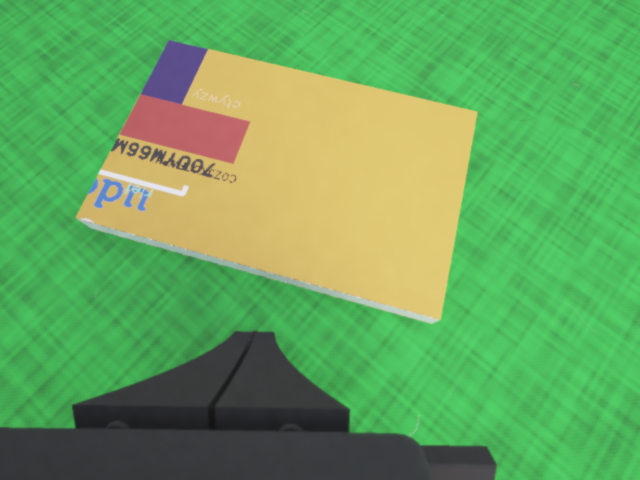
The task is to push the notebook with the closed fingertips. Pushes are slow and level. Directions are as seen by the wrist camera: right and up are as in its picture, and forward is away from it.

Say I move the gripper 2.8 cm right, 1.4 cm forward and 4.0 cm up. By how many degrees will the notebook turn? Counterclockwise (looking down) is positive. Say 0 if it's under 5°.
17

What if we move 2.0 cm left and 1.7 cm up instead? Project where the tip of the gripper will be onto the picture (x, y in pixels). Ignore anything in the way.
[199, 290]

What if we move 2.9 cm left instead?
[174, 338]
